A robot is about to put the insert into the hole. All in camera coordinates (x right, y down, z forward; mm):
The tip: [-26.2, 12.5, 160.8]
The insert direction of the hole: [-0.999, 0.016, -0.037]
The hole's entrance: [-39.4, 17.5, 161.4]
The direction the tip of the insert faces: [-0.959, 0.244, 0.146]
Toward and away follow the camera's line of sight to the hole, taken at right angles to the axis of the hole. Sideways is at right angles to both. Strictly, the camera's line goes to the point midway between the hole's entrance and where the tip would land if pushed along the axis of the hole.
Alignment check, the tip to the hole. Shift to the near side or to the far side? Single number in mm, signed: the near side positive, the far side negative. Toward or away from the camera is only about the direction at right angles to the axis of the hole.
-1
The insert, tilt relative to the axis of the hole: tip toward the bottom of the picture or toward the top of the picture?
down
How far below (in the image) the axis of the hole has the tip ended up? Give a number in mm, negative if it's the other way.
-5
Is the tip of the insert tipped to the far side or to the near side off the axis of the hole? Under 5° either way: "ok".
far side
